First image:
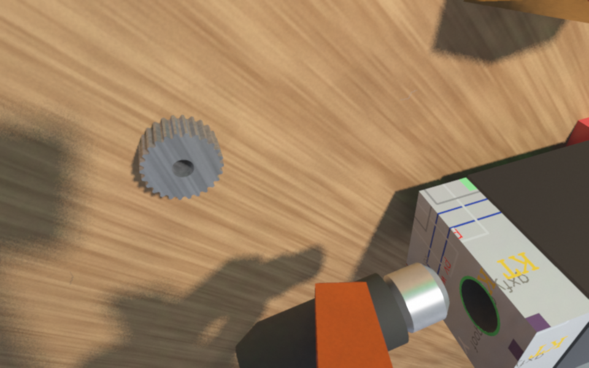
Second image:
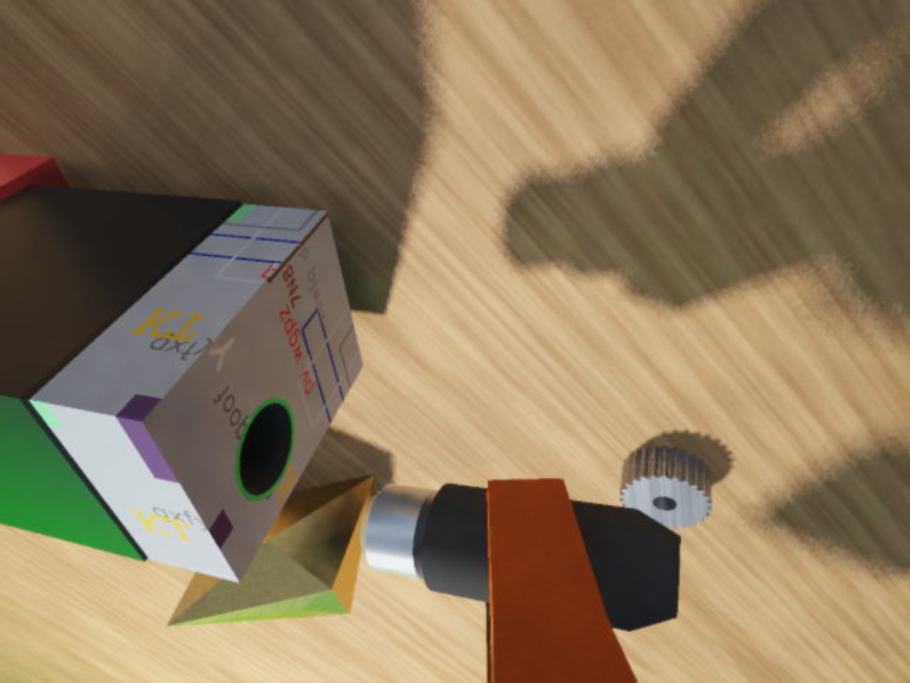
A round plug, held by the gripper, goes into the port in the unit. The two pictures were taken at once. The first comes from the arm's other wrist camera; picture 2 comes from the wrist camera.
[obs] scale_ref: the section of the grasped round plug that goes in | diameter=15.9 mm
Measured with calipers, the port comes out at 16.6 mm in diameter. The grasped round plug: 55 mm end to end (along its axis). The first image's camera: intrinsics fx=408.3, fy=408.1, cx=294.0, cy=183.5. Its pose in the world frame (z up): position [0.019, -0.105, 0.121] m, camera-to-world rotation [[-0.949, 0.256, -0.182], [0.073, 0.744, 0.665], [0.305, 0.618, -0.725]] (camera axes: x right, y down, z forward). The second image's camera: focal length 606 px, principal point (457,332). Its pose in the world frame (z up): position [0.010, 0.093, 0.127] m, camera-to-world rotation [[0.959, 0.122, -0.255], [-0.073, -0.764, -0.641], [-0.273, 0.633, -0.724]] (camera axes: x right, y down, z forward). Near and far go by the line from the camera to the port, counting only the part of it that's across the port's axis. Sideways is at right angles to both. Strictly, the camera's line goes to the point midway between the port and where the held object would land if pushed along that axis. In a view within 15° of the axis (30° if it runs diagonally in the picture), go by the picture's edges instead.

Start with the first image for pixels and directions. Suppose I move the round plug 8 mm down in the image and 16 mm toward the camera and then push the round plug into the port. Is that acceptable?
Not yet. That move goes the wrong way. Tilt the round plug's tail end 4° up in the image and 6° toward the camera, pivoting on its leading end. Move the round plug 8 mm down in the image and 16 mm away from the camera. Then guide it straight in.
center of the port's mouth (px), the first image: (478,305)
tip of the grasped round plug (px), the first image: (436,287)
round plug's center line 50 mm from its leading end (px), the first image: (262,361)
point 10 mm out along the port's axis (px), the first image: (449,315)
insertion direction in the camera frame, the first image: [0.95, -0.26, 0.18]
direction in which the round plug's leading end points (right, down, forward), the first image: [0.93, -0.35, 0.12]
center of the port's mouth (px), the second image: (267,448)
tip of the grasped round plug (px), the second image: (374,524)
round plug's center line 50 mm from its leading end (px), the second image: (646,570)
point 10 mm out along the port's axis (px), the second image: (317,458)
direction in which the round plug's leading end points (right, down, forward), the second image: [-0.94, -0.04, 0.34]
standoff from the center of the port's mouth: 17 mm
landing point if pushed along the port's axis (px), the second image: (293,506)
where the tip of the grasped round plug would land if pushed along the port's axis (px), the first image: (492,268)

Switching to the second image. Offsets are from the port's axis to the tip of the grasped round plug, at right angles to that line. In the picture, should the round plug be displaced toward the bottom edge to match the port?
No

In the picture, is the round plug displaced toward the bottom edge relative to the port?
Yes

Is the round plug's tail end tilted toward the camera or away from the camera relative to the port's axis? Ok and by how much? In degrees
toward, 6°

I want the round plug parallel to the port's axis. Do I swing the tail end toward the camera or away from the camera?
away

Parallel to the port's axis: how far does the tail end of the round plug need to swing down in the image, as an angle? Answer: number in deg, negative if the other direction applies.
+3

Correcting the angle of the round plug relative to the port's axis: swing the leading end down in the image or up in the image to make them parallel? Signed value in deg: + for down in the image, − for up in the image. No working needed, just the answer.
-3
